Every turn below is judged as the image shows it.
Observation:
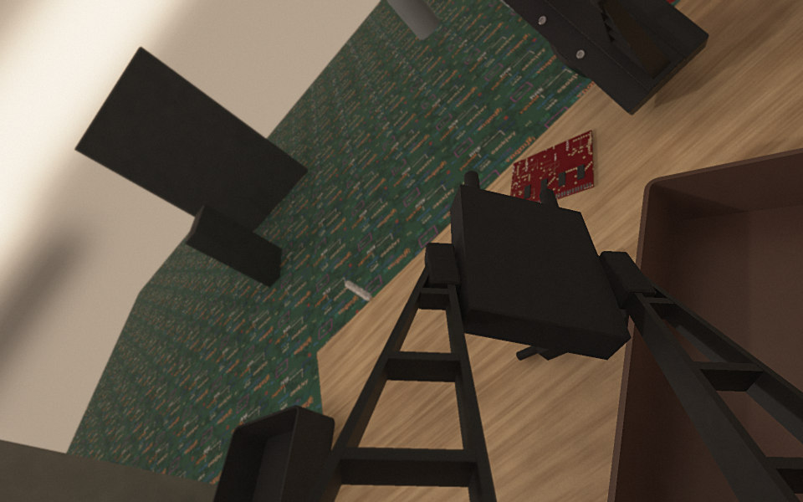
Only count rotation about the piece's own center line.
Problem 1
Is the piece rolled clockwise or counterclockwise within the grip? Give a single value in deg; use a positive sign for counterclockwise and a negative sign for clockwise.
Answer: -9
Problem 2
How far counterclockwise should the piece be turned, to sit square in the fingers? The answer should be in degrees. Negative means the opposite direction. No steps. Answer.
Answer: 9
